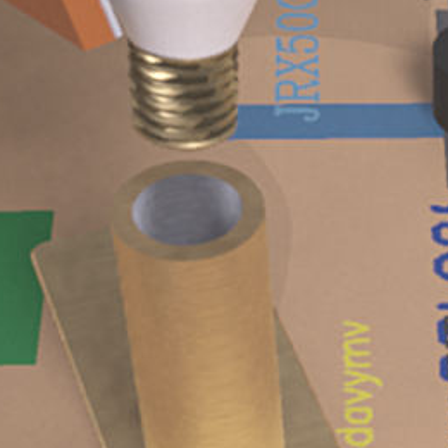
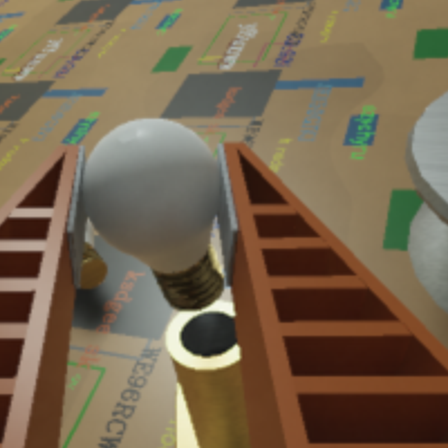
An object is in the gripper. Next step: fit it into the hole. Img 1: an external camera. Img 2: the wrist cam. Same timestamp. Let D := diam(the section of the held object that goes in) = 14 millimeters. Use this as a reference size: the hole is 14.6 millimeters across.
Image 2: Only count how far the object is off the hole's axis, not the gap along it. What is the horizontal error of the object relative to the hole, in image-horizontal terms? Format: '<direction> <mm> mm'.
left 0.9 mm
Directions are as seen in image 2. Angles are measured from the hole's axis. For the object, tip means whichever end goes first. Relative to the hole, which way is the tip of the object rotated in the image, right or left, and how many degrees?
Right, 6.8 degrees
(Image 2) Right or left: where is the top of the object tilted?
left
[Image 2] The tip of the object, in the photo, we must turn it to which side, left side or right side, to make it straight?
left
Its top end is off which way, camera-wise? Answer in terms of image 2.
Toward the camera.
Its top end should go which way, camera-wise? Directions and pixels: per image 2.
Away from the camera.
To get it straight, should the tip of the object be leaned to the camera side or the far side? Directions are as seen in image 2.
Lean it 4.9° to the camera side.
